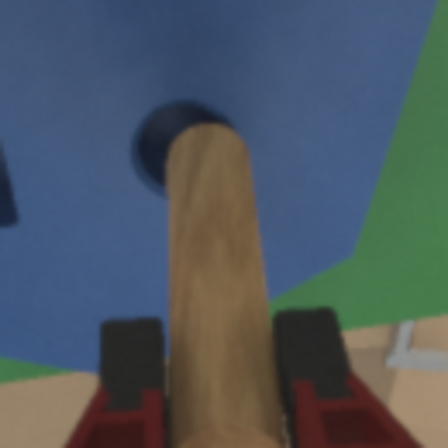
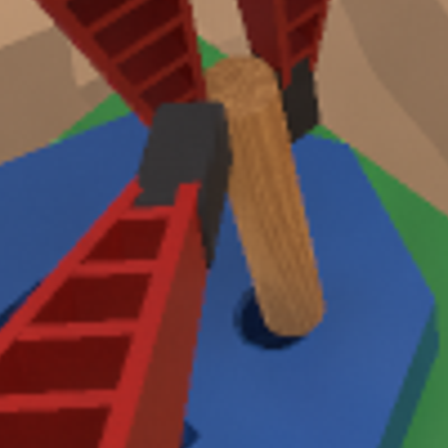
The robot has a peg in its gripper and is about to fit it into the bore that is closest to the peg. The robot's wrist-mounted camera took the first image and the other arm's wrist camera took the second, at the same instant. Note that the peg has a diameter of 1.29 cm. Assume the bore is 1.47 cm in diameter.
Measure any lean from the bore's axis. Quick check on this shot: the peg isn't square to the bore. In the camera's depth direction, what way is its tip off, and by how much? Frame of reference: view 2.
Away from the camera, 2°

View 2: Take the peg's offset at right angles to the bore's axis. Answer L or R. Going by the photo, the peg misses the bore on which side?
R

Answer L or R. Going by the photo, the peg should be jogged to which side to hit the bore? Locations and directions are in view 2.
L
